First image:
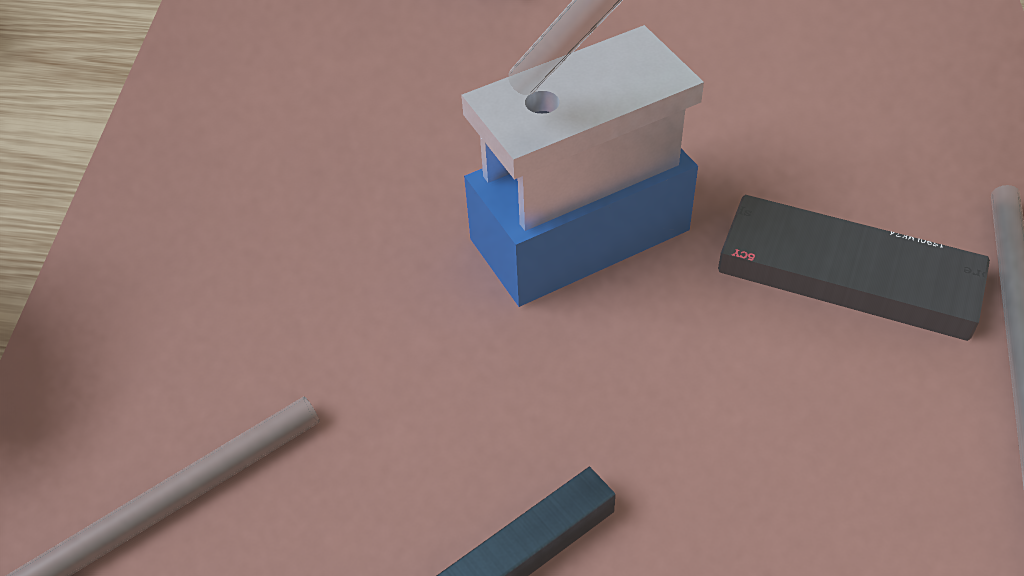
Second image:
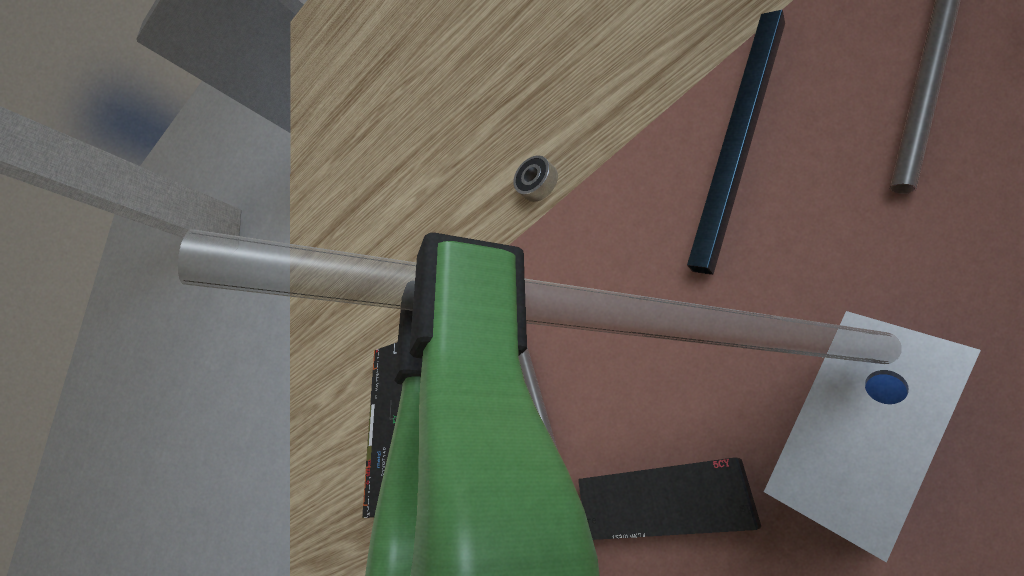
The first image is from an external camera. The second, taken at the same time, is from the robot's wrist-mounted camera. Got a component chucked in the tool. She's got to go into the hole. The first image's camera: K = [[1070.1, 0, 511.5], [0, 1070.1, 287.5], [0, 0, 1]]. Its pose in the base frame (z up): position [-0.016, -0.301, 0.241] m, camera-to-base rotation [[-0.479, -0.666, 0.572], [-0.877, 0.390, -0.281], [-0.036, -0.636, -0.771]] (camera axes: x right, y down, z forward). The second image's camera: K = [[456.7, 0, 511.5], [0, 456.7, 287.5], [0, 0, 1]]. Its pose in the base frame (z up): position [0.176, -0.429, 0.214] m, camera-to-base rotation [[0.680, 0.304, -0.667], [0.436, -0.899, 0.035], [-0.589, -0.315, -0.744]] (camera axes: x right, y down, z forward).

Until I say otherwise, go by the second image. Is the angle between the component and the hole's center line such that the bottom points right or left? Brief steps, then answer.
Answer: Bottom at [883, 347]
50 mm back along its center line: [726, 327]
If it were straight, that would be at [888, 283]
The difference has a component of 167.5 px left
At about 6.07 px/mm, that's 167.5 / 6.07 = 27.6 mm
Its tail end leans asin(27.6 / 50) = 34° that way, so its bottom points right
Answer: right

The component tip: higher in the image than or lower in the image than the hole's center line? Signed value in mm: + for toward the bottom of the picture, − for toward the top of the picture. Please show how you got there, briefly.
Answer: Bottom at [883, 347], hole at [886, 386]
Gap along the axis ≈ 12.4 mm
Pushed straight in, it lands at [882, 357]
Its miss has a component of 29.9 px toward the top of the picture
Scale that way ≈ 3.89 px/mm
Offset = 29.9 / 3.89 = 7.7 mm
Answer: -7.7
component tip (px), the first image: [522, 80]
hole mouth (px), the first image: [542, 102]
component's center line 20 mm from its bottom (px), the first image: [562, 37]
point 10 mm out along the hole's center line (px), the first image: [541, 71]
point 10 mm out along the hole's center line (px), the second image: [887, 380]
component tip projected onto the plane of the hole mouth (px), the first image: [524, 118]

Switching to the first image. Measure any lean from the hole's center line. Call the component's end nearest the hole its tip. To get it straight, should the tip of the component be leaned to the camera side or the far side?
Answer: Lean it 17° to the camera side.

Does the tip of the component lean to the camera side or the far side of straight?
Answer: It leans to the far side, by 17°.
